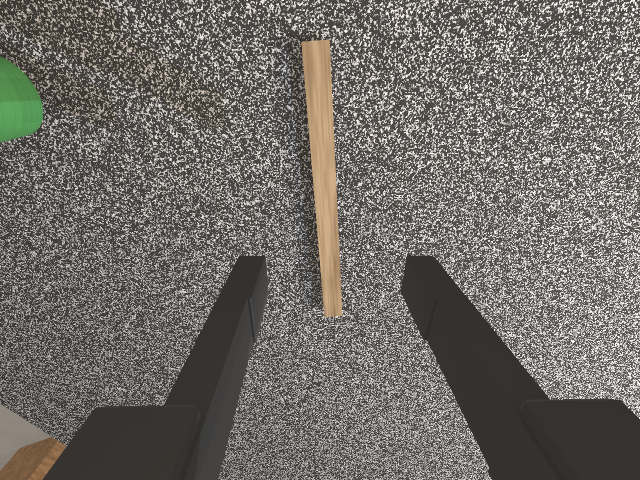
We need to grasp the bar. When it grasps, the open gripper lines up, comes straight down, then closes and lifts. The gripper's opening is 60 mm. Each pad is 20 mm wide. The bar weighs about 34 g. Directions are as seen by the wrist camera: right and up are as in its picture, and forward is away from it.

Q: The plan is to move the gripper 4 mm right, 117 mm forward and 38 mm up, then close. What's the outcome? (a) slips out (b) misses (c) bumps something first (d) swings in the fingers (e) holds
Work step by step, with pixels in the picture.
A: Open fingertips: (297, 213) and (366, 214)
Their height above the table: 9 mm
Way in: clear.
The fingers overlap it by 4 mm from their tips.
Width at the pads: 19 mm
Once gripped, the pads press on it head-on.
Weight: about 34 g
Center of mass: (326, 206), 6 mm horizontally from the middle of where it's gripped
The pads can hold that.
Answer: e

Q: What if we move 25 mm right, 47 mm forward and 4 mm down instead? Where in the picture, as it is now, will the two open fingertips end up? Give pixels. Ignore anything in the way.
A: (323, 270) and (420, 269)

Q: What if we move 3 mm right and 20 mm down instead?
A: (273, 320) and (409, 319)
